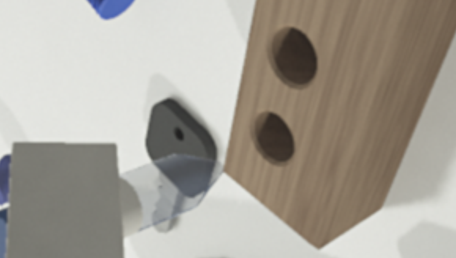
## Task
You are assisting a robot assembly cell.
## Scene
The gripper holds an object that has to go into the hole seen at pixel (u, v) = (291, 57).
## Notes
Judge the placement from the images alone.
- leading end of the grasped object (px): (218, 167)
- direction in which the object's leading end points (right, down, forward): [0.79, -0.33, 0.52]
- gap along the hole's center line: 21.5 mm
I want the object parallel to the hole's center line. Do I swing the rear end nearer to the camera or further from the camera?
further
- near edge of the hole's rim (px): (310, 46)
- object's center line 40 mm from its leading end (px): (16, 247)
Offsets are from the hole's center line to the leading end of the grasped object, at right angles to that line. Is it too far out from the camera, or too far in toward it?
Too far out from the camera, 2.4 mm.
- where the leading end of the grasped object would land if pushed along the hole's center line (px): (311, 115)
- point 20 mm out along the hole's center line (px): (203, 103)
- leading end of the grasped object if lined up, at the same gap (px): (196, 107)
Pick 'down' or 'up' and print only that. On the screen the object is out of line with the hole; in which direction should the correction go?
up
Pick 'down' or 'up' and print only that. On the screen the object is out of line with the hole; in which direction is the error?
down
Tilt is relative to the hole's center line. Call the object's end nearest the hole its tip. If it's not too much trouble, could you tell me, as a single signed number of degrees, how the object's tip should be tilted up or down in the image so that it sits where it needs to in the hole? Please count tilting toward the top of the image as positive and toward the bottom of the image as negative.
+6.4°
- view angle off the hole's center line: 49.0°
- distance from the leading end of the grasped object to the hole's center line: 10.6 mm
